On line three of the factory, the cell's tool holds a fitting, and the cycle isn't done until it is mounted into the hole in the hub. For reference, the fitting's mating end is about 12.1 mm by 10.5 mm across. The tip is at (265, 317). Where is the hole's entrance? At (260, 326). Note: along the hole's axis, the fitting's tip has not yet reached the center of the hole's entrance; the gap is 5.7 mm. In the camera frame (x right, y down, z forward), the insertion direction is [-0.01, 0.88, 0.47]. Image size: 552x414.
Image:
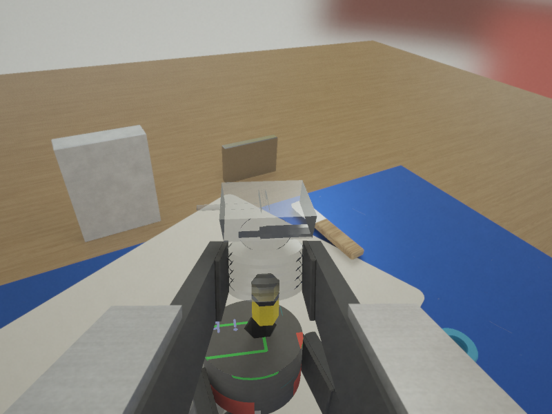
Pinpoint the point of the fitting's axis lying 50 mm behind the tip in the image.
(265, 221)
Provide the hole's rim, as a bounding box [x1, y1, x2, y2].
[246, 316, 274, 337]
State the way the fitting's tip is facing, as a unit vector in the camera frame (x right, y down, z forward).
[-0.01, 0.88, 0.47]
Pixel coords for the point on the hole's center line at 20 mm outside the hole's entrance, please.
(260, 292)
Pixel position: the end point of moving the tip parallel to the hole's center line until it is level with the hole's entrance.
(265, 326)
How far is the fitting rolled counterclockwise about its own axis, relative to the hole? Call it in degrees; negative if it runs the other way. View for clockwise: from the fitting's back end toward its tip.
-4
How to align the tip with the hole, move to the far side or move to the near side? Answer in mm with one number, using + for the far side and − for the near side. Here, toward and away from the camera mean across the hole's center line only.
0.1
